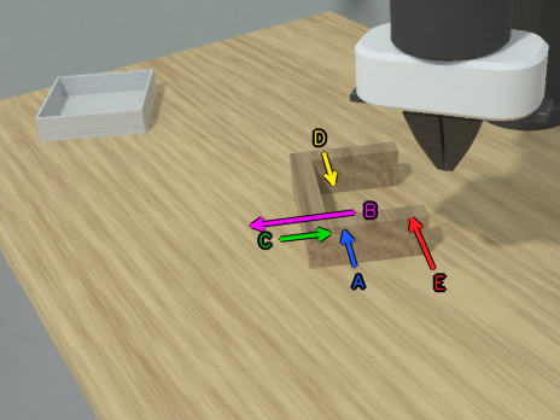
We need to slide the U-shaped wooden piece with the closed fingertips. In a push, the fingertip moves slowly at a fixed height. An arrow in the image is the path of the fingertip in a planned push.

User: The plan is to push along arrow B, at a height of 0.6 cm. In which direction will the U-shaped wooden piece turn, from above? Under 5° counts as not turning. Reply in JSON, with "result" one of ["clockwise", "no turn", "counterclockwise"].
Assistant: {"result": "no turn"}
